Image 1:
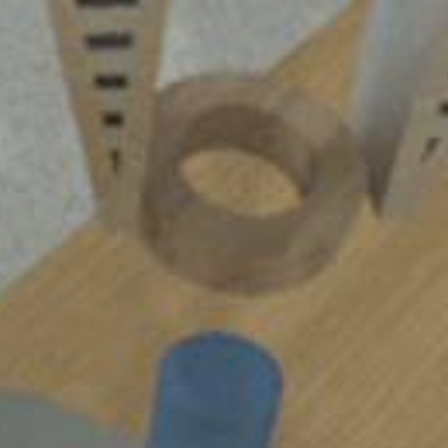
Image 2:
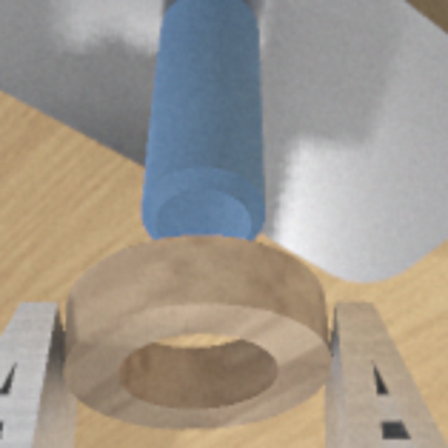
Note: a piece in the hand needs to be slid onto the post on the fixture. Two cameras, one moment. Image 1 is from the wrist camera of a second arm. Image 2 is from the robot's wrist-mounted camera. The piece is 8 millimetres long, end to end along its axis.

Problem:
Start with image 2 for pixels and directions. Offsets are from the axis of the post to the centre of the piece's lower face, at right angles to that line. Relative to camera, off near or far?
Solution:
Near
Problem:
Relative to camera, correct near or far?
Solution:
Far
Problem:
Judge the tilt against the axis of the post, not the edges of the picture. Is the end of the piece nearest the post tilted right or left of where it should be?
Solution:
left
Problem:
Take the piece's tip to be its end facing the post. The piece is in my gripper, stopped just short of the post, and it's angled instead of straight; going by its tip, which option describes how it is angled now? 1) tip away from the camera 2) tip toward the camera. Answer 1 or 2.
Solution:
2
